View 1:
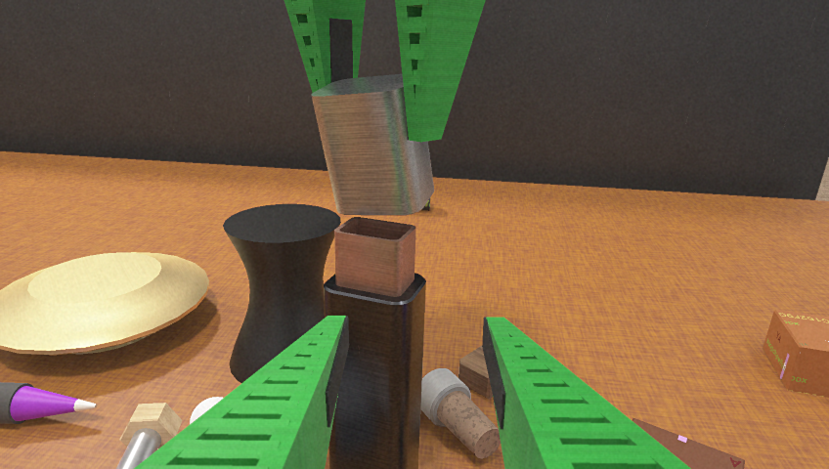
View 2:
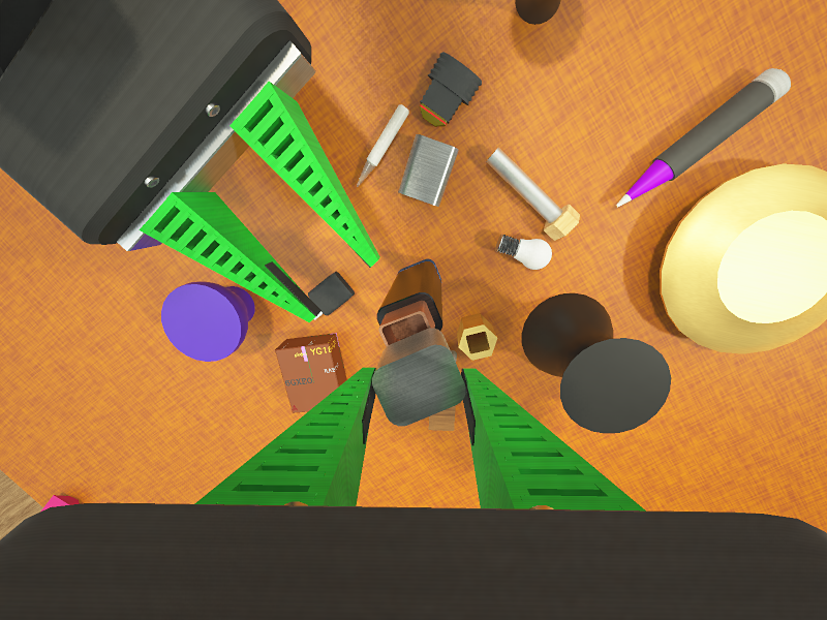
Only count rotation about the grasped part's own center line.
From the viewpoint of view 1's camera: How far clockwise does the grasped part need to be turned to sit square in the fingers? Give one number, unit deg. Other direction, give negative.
24
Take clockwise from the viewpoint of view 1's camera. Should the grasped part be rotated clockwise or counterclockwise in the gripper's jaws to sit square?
clockwise
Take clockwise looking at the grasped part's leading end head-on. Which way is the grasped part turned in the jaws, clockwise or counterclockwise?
clockwise
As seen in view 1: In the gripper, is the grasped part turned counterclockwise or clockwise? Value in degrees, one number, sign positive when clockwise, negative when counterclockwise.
-24
